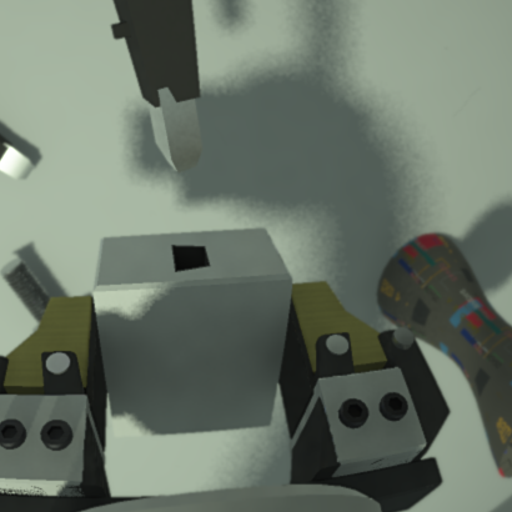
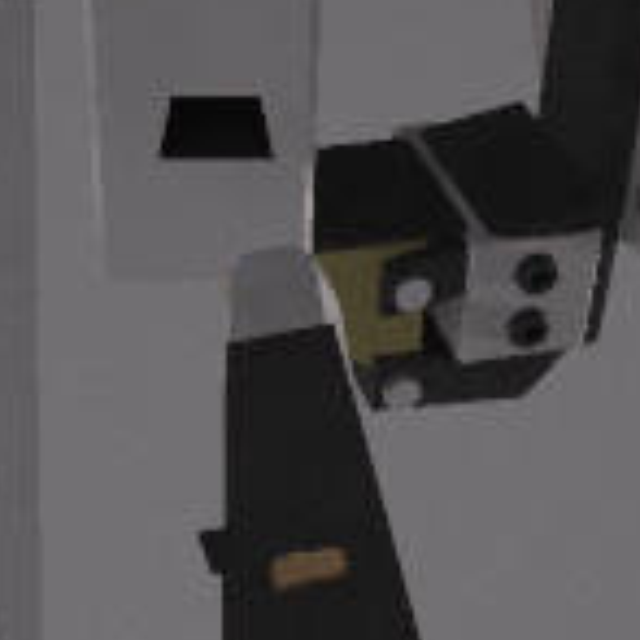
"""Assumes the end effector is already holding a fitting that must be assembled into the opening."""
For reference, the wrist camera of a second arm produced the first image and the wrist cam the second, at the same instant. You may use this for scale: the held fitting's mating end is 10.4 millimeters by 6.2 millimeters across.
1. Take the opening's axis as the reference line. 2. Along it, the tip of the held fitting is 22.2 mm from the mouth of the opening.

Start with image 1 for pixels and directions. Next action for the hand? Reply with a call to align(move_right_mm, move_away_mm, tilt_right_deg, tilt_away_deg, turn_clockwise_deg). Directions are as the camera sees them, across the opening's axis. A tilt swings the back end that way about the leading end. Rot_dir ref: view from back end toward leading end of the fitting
align(1.1, 5.0, 7, 4, 12)
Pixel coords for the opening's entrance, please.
(190, 256)
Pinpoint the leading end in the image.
(182, 164)
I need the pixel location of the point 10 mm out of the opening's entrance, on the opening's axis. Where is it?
(189, 214)
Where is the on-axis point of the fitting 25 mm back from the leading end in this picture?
(157, 30)
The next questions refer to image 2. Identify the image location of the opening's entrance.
(215, 127)
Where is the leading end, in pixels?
(273, 263)
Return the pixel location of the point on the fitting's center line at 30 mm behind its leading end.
(308, 518)
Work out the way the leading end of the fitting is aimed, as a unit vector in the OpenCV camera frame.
[-0.05, -0.84, 0.54]
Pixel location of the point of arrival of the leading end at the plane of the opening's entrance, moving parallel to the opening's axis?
(264, 140)
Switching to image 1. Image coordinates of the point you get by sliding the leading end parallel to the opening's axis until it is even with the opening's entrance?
(185, 268)
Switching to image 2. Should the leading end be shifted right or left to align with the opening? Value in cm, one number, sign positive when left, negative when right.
+0.48
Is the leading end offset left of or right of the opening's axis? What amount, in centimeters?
right, 0.48 cm
